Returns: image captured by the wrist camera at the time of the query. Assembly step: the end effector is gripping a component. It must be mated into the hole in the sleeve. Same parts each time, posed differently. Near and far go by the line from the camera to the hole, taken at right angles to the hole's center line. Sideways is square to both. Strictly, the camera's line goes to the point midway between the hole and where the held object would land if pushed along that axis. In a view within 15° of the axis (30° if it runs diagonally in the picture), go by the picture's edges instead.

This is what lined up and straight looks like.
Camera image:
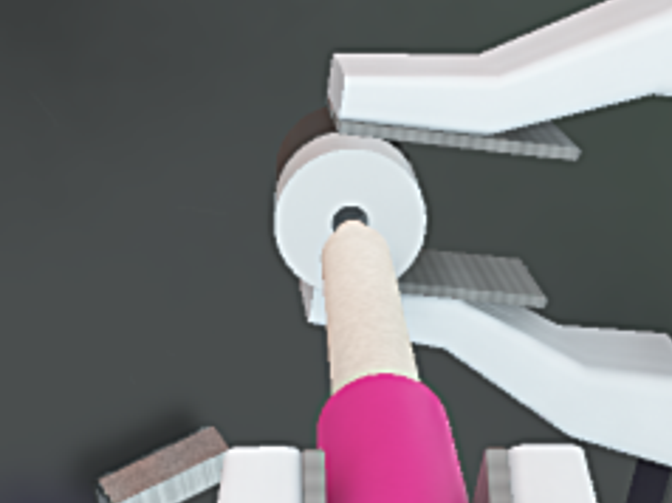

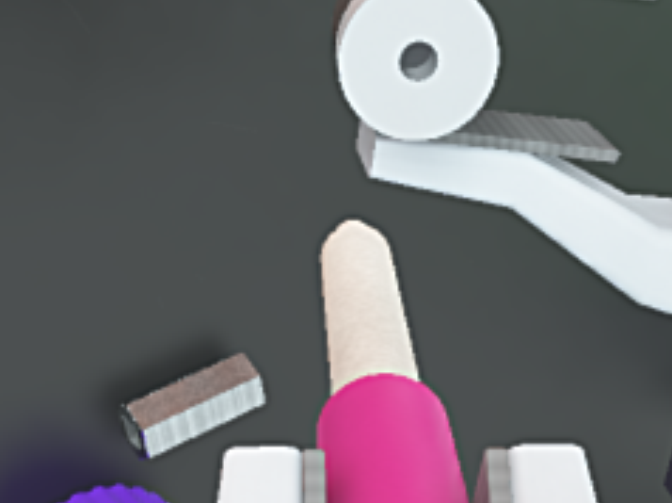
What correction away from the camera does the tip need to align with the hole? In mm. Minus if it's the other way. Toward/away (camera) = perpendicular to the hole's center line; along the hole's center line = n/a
-16.0
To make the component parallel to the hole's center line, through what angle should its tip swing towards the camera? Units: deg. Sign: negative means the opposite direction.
0
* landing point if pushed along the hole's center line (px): (350, 223)
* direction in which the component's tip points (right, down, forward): [0.00, -0.44, 0.90]

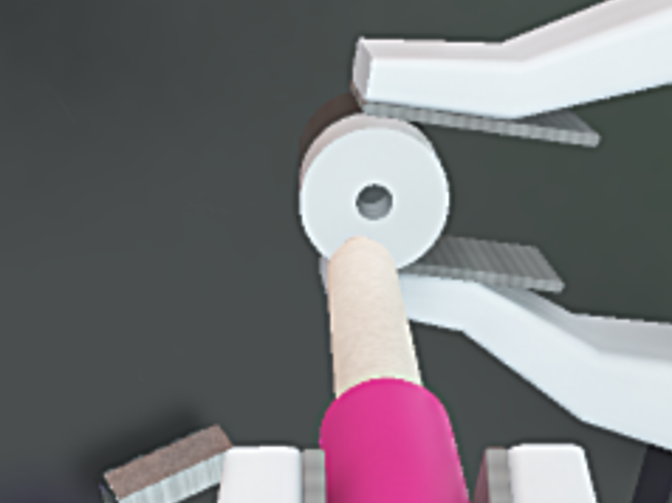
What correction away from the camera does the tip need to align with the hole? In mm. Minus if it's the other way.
-2.8
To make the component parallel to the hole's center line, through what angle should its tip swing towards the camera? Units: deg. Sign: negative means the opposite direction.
1
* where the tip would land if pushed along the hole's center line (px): (354, 229)
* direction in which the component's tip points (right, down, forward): [0.01, -0.42, 0.91]

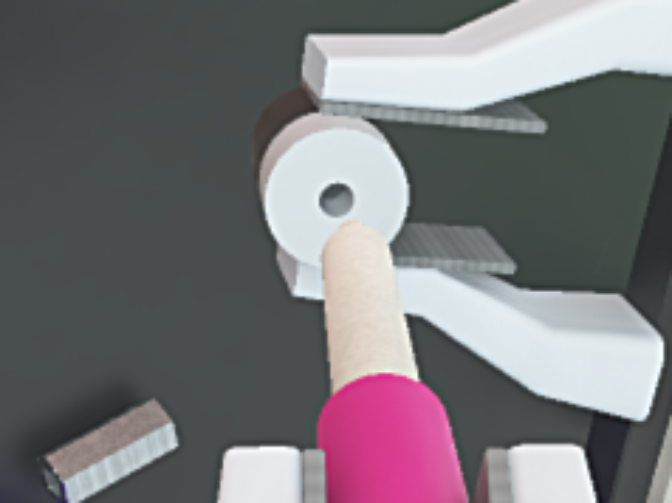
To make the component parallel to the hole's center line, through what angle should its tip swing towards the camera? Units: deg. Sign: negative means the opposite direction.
3
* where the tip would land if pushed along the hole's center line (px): (336, 200)
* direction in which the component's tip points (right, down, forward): [0.00, -0.44, 0.90]

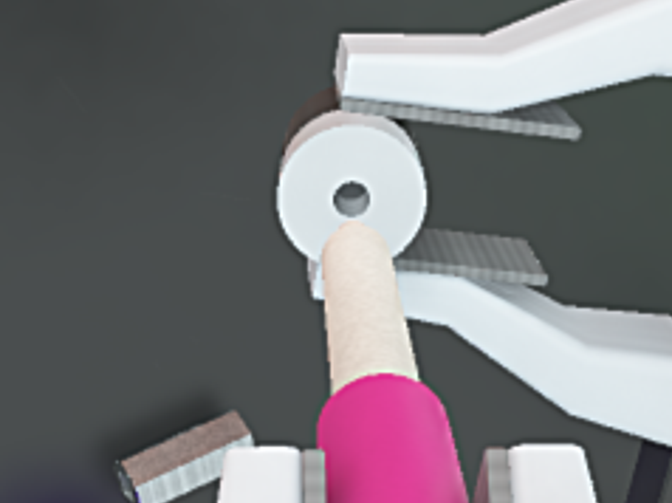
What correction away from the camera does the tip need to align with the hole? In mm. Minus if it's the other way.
-1.7
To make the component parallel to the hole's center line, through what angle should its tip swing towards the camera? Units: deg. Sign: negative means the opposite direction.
0
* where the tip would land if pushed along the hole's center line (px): (351, 213)
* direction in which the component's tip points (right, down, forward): [0.00, -0.44, 0.90]

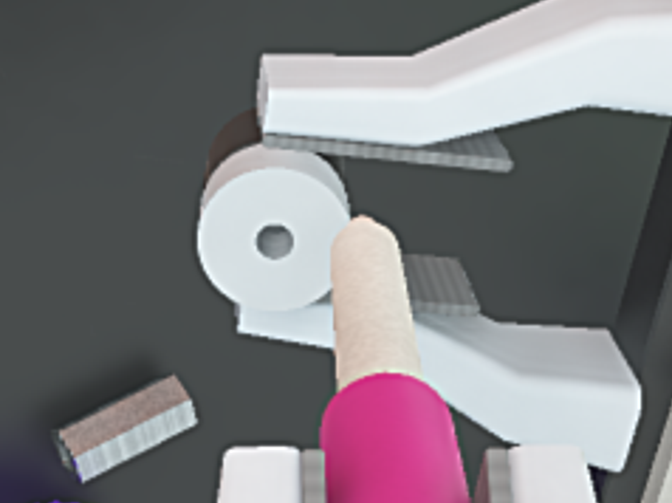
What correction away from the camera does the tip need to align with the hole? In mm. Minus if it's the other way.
0.5
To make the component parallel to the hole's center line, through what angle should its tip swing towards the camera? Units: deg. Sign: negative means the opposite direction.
5
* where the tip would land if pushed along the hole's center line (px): (361, 231)
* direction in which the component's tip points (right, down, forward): [0.02, -0.45, 0.89]

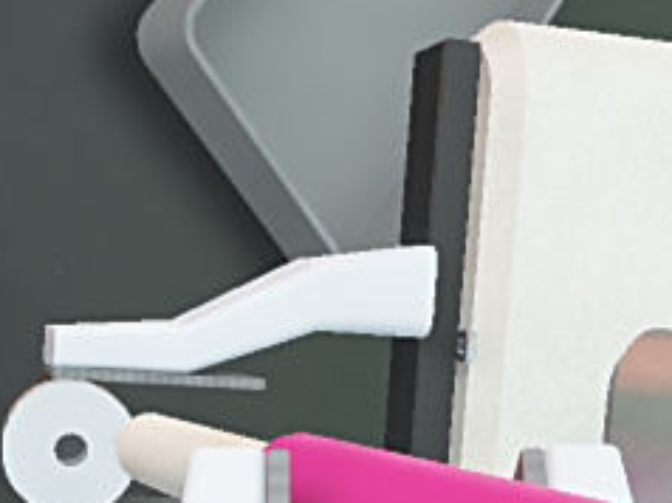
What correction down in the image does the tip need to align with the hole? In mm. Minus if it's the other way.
3.5
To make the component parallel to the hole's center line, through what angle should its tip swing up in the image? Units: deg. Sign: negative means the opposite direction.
1
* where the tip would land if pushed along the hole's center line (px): (115, 422)
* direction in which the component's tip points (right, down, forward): [-0.37, -0.09, 0.93]

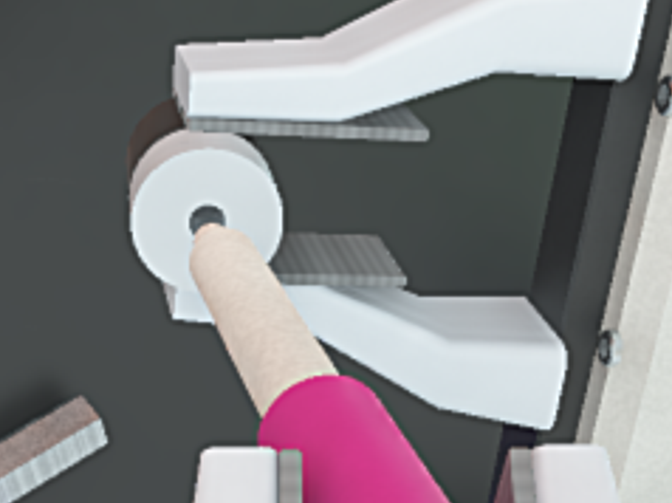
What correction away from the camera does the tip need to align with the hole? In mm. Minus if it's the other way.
0.0
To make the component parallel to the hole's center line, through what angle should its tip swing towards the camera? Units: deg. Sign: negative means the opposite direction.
2
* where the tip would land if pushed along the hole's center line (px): (207, 222)
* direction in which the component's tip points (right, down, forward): [-0.22, -0.43, 0.88]
